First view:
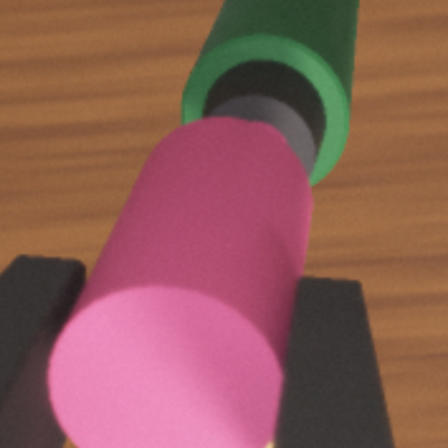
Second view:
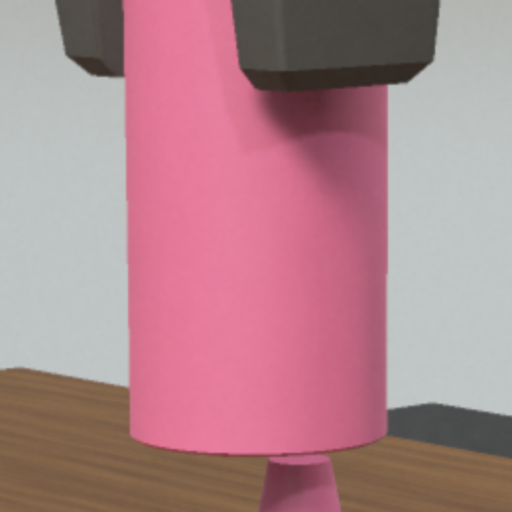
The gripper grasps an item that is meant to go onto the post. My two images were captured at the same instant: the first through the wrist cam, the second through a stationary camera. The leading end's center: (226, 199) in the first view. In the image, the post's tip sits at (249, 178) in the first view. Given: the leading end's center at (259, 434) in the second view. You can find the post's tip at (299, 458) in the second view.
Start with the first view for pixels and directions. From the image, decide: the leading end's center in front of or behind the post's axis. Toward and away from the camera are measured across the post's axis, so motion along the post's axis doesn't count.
Behind
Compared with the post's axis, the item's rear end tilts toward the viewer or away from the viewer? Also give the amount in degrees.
0°
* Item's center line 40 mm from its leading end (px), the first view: (171, 378)
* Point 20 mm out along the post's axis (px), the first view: (230, 251)
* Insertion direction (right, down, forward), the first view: [-0.01, -0.47, 0.88]
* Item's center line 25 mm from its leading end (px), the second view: (257, 109)
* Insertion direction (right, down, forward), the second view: [-0.02, 0.98, 0.18]
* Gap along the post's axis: 1.7 mm
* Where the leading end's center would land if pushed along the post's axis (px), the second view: (259, 456)
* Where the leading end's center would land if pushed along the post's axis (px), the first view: (227, 193)
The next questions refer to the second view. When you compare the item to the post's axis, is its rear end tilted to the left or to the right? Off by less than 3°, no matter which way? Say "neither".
neither
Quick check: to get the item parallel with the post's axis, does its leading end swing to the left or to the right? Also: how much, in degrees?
0°
